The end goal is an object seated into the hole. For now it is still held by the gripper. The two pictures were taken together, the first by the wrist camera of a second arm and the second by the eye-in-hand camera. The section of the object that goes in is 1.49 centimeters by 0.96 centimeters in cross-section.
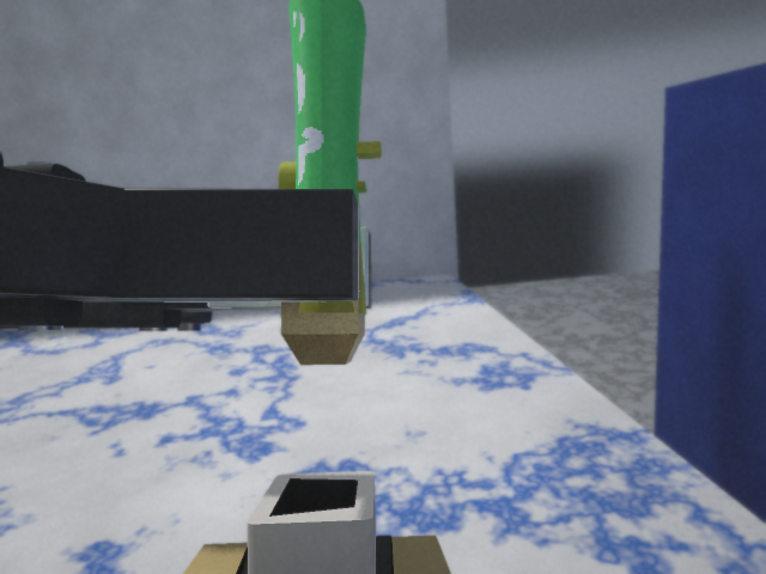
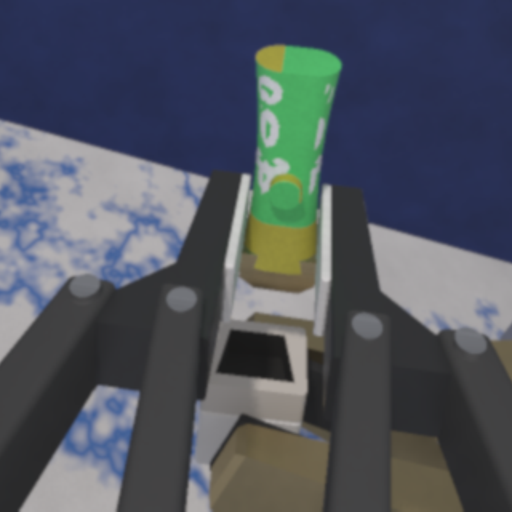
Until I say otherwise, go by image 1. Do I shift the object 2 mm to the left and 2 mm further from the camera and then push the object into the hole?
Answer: No. Tilt the object's tail end 2 degrees to the left, pivoting on its tip. Turn it 3 degrees anticlockwise, as seen from its tail end. Then make that move, and push it straight in.
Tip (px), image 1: (327, 363)
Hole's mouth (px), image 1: (318, 493)
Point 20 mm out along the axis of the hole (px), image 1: (314, 351)
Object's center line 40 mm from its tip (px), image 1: (328, 84)
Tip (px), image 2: (276, 279)
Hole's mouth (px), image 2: (256, 354)
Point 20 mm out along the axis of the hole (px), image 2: (266, 280)
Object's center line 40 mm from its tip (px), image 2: (293, 107)
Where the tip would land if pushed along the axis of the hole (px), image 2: (267, 347)
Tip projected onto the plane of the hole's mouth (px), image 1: (331, 498)
